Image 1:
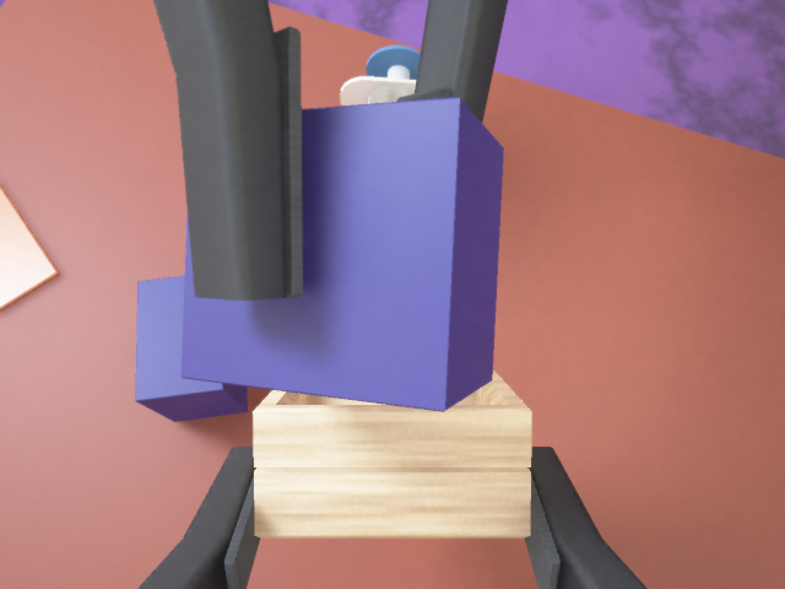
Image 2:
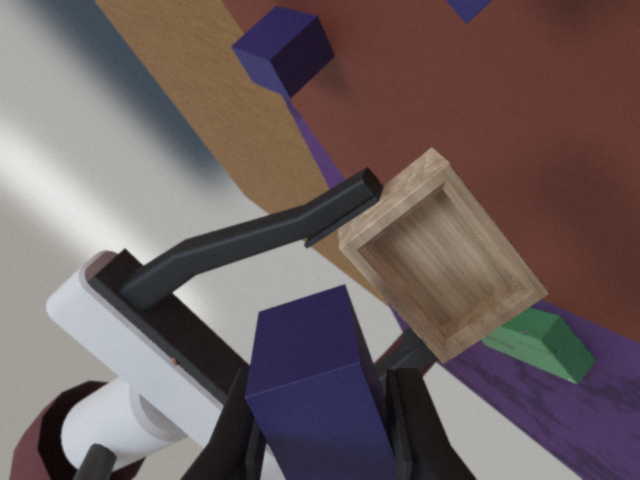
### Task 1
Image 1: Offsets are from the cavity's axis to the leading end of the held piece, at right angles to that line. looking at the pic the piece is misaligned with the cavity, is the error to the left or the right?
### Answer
to the left

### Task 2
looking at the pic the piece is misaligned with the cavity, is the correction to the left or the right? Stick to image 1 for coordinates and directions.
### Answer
to the right

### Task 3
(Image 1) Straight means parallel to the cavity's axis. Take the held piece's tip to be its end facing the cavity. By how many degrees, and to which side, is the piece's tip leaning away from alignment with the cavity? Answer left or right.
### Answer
3 degrees, left

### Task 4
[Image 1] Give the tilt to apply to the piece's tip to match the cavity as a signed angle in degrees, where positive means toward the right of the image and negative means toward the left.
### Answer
+3°

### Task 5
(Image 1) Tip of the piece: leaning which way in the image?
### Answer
Left

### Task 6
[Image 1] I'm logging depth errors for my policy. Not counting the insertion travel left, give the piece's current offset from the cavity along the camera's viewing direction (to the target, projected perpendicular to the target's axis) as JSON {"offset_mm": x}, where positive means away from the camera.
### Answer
{"offset_mm": -39.4}

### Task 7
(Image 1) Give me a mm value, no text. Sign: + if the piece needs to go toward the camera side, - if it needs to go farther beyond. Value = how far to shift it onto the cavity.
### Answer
-39.4

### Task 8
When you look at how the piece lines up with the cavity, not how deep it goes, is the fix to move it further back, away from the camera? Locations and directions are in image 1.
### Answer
Yes

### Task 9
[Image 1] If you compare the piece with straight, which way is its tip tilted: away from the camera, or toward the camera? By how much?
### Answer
Toward the camera, 2 degrees
